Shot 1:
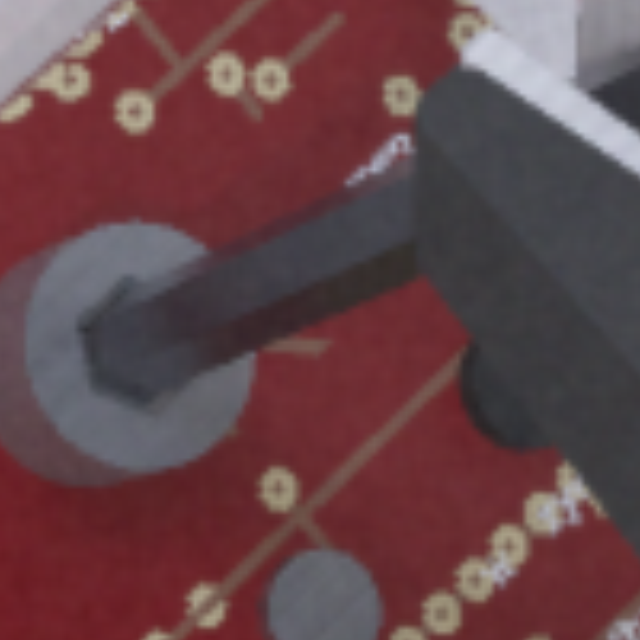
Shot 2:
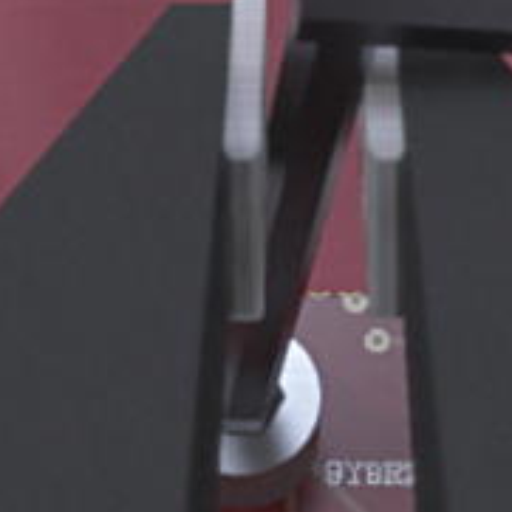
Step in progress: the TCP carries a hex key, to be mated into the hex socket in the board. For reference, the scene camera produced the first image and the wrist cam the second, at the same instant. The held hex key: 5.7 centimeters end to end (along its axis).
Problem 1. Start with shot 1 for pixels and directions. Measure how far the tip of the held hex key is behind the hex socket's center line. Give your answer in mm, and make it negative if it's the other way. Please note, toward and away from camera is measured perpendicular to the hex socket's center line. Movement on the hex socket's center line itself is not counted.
0
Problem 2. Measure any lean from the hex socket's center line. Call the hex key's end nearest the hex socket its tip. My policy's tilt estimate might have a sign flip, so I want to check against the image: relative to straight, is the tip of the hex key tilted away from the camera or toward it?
The tip is tilted toward the camera.
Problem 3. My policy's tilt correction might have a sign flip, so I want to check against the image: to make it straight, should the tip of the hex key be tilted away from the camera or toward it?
The tip should be tilted away from the camera.
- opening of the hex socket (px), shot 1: (140, 345)
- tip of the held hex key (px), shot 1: (143, 341)
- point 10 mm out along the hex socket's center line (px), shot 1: (225, 315)
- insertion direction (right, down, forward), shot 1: [-0.40, 0.25, 0.88]
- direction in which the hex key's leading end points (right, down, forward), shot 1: [-0.48, 0.32, 0.82]
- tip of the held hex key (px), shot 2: (242, 392)
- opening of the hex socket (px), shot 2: (241, 396)
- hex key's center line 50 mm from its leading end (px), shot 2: (333, 36)
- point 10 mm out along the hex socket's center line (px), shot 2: (236, 339)
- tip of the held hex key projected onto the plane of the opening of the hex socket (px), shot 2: (242, 394)
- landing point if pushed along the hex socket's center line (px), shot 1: (140, 342)
